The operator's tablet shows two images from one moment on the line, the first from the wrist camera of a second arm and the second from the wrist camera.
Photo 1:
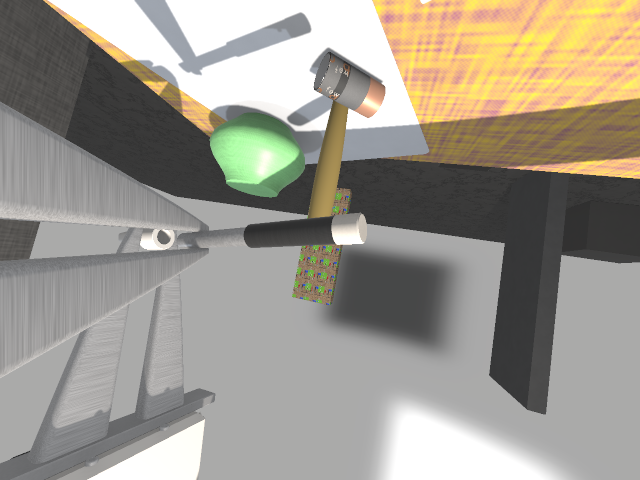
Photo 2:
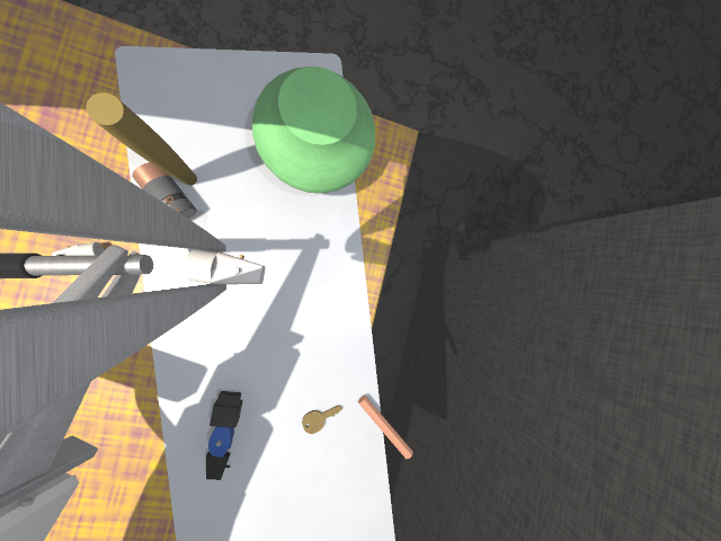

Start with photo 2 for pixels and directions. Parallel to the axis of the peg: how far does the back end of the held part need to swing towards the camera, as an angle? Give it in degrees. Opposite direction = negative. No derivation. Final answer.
0
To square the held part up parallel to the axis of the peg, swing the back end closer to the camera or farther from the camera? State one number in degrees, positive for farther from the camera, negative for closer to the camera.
0
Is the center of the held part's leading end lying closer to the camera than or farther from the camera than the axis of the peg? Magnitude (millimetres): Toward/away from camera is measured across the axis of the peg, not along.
farther, 4 mm
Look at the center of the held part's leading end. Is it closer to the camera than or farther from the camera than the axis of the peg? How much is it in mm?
farther, 4 mm
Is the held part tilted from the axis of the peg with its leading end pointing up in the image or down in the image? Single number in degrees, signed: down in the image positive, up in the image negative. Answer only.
-9
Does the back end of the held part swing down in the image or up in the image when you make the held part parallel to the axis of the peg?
up
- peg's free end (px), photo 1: (184, 240)
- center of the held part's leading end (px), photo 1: (164, 236)
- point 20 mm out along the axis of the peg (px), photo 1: (163, 242)
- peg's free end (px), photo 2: (146, 264)
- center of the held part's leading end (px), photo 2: (193, 264)
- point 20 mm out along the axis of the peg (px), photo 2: (190, 264)
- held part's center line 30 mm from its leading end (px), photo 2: (255, 273)
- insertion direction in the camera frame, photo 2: [-1.00, 0.01, -0.03]
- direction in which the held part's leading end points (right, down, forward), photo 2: [-0.99, -0.14, -0.03]
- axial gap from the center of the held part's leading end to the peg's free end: 20 mm
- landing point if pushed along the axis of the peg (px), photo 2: (152, 265)
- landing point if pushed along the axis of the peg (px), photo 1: (184, 234)
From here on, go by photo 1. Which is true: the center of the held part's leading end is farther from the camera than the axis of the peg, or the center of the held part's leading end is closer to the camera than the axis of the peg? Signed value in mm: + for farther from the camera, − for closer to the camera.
1
